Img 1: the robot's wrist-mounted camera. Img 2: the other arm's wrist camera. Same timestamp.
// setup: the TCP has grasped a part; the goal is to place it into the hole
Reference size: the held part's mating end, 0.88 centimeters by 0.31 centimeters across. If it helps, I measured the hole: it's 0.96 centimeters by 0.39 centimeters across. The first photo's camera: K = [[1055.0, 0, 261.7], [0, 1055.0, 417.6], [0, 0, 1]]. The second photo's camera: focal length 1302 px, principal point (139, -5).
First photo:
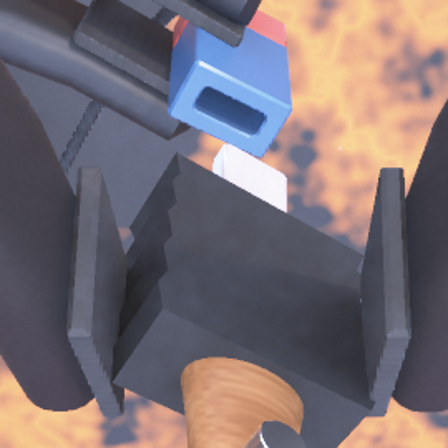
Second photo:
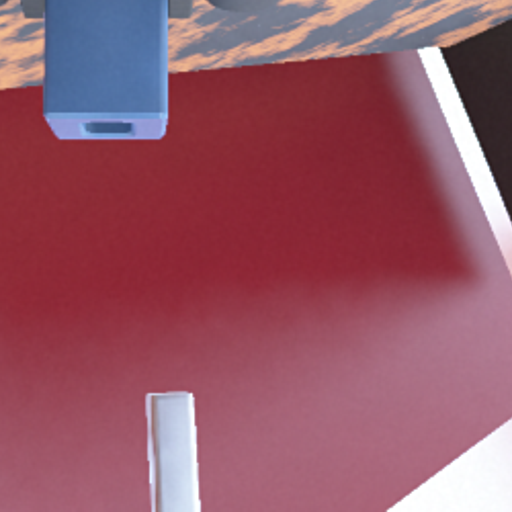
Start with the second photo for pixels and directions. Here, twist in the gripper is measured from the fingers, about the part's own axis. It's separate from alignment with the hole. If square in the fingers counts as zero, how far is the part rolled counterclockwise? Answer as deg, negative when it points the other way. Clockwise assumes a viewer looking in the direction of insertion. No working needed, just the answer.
-32
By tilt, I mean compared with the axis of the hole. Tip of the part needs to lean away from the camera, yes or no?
No
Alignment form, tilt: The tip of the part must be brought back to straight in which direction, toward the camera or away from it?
The tip must be brought back 4° toward the camera.
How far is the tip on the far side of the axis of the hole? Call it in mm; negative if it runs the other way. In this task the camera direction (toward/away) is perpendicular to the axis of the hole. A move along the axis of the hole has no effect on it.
0.2
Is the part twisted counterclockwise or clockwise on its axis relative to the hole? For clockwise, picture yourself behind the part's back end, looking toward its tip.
clockwise
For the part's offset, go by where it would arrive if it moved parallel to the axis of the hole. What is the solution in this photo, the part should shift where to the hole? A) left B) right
A
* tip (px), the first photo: (250, 168)
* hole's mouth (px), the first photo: (230, 112)
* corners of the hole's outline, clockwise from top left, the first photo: (205, 85), (267, 116), (254, 138), (192, 108)
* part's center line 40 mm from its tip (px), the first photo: (243, 381)
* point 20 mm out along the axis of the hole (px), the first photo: (230, 197)
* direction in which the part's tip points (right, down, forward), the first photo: [0.01, -0.67, 0.74]
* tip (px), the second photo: (168, 393)
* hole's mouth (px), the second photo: (107, 129)
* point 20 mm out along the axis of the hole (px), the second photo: (106, 395)
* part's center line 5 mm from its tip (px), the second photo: (172, 463)
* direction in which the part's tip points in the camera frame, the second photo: [-0.05, -0.96, 0.27]
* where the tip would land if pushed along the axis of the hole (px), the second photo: (167, 130)
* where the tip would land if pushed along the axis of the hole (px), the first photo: (247, 85)
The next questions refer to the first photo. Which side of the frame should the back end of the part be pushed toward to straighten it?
Right
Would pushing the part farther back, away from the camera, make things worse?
No
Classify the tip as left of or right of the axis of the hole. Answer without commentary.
right
